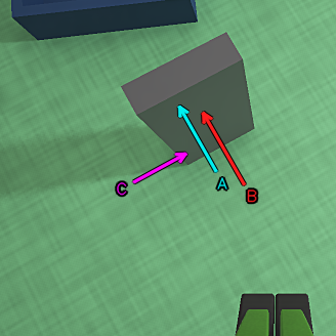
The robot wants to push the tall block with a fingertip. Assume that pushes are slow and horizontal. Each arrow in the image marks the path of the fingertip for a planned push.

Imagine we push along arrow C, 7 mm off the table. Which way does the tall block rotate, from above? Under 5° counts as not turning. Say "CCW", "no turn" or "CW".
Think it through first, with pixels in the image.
The push goes from (134, 181) to (185, 154).
In the image, it goes mostly right.
The center of mass is at (203, 112). Projected to the push's height, it's at (215, 135).
The push's line passes through the center of mass.
Pushing right, through the center of mass, slides it with almost no turn.
Answer: no turn
